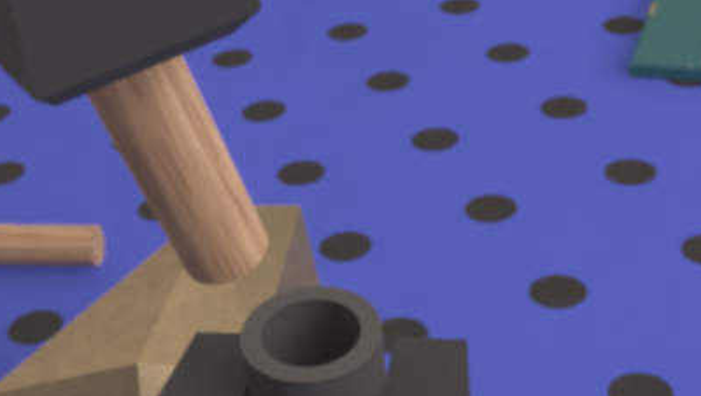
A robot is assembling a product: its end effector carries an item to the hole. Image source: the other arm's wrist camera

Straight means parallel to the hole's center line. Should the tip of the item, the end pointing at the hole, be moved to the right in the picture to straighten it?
No
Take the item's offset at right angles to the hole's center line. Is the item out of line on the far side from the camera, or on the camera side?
On the far side from the camera, 1.5 mm.
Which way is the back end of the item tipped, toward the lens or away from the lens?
Toward the lens
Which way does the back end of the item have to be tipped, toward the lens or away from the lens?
Away from the lens
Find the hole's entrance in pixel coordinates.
(310, 332)
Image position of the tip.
(225, 250)
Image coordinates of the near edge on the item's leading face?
(230, 281)
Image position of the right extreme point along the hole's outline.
(360, 324)
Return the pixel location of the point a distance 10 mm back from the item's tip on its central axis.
(182, 168)
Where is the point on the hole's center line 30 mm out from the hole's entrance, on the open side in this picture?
(269, 27)
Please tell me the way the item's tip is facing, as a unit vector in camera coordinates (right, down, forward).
[0.28, 0.61, 0.74]
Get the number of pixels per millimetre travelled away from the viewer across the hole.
7.6
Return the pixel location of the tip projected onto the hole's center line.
(299, 249)
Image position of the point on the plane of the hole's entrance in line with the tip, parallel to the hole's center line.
(240, 331)
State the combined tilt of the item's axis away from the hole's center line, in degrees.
14°
